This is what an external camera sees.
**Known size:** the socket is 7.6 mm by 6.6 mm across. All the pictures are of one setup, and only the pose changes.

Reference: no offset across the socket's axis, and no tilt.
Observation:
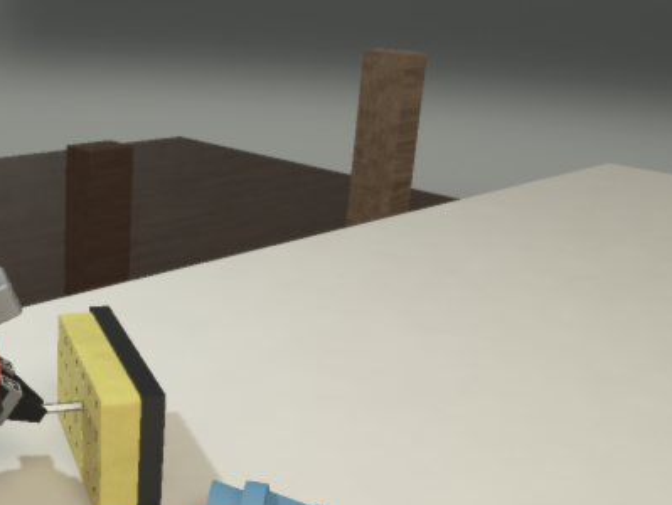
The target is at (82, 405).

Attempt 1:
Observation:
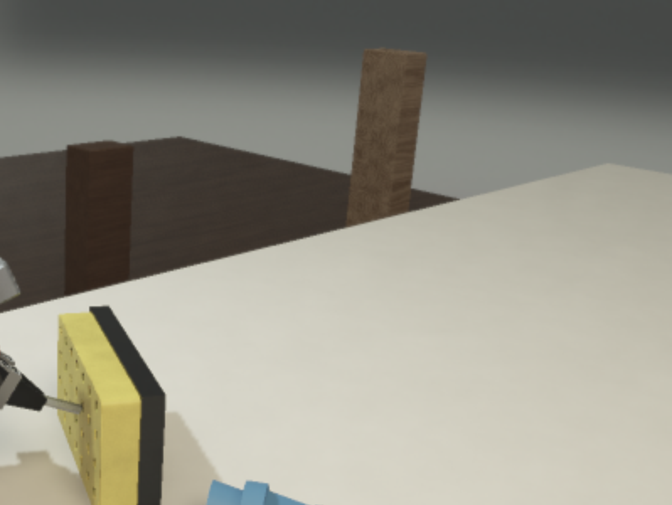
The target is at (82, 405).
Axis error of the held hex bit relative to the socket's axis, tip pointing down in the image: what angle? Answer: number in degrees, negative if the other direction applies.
19
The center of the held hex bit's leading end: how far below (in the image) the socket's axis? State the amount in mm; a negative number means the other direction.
2.8
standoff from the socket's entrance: 1.1 mm

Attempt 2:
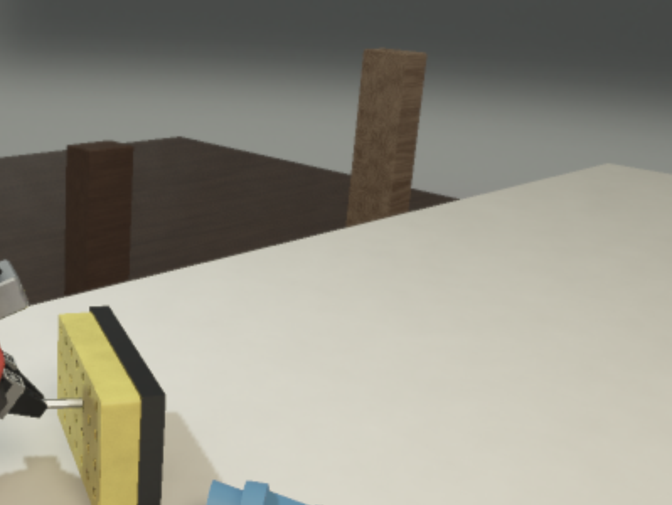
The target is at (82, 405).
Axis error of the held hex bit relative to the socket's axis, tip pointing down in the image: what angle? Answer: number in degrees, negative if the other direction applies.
2
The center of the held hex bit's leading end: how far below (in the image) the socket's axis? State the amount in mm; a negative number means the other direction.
-2.1
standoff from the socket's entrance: 0.3 mm

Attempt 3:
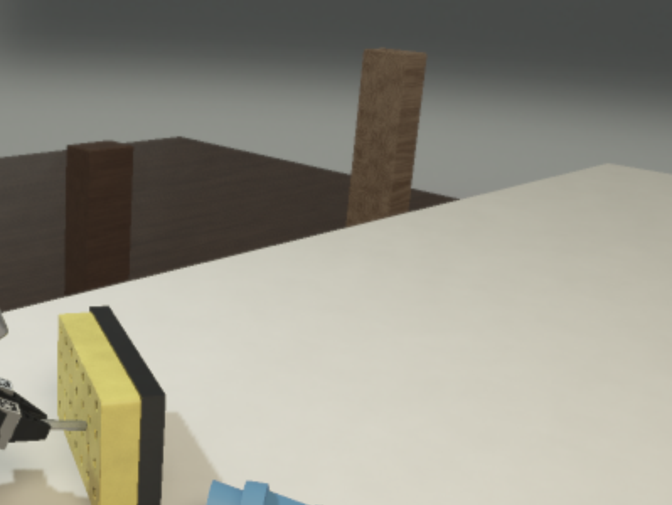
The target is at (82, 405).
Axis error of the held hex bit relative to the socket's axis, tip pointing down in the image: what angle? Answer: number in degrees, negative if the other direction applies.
6
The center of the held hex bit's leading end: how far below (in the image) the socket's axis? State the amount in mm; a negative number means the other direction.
13.8
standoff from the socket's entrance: 0.7 mm

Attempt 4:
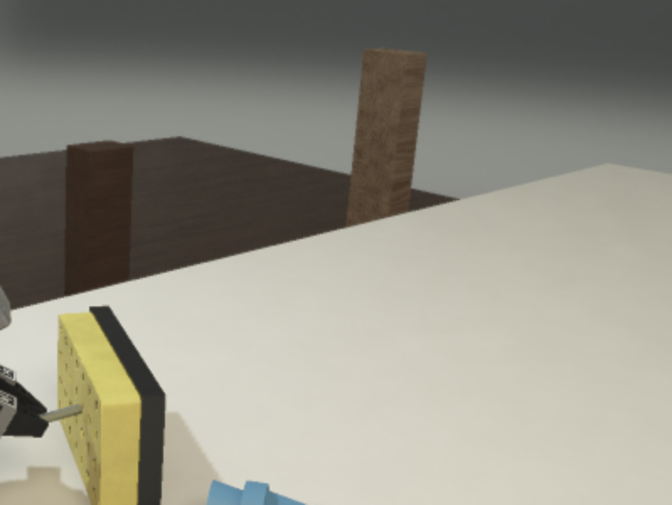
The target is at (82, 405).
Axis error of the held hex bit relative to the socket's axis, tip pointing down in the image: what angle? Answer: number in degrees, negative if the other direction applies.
-10
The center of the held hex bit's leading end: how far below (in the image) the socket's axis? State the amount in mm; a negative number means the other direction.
1.8
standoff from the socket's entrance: 3.0 mm

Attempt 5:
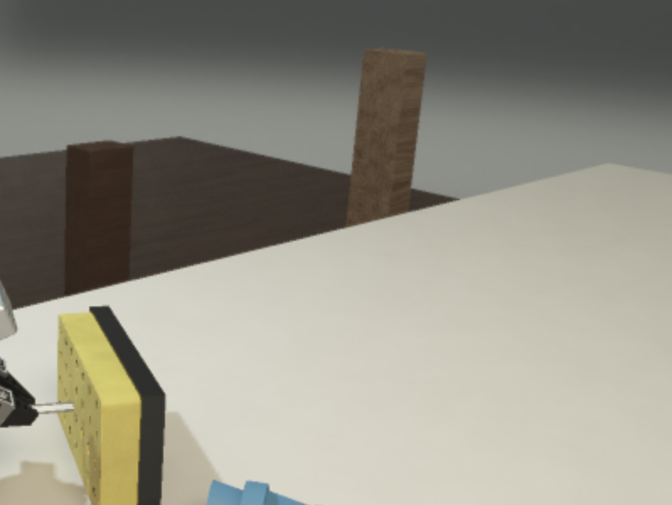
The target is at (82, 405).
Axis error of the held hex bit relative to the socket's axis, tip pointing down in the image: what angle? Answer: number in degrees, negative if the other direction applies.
0
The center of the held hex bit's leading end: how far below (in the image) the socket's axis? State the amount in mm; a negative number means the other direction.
0.0
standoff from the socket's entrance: 6.4 mm

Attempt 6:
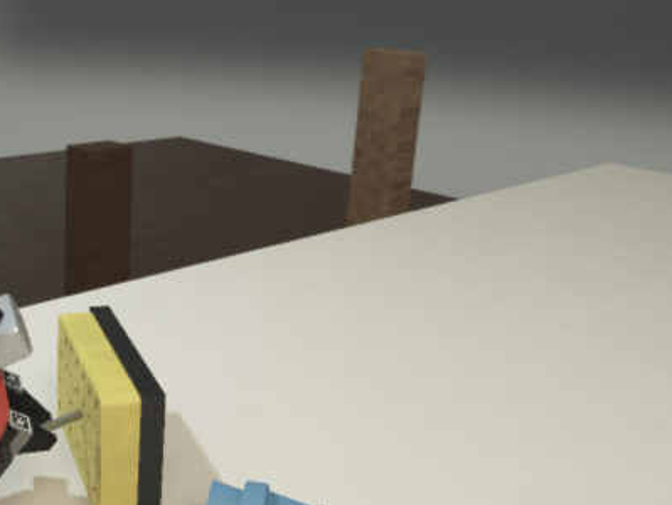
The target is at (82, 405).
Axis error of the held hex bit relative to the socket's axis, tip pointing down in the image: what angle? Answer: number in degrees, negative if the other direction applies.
-14
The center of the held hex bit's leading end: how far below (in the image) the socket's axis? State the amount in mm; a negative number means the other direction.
5.1
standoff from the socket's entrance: 2.3 mm

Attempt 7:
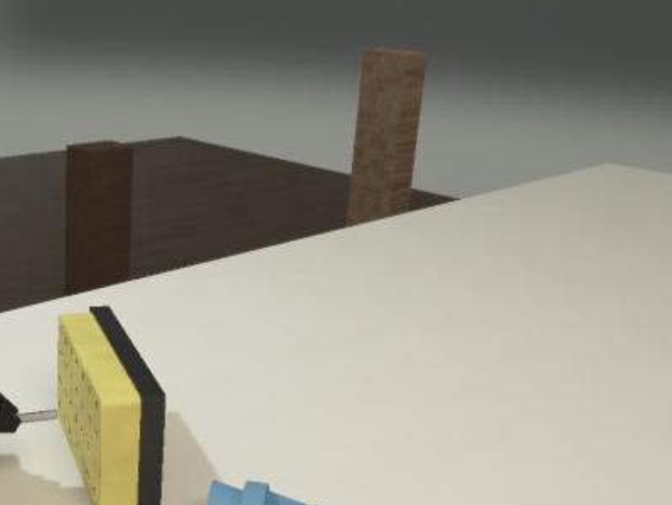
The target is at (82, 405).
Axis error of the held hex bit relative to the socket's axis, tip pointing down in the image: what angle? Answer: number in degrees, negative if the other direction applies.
-2
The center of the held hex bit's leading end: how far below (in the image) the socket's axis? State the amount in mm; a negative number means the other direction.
4.2
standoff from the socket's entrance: 17.8 mm
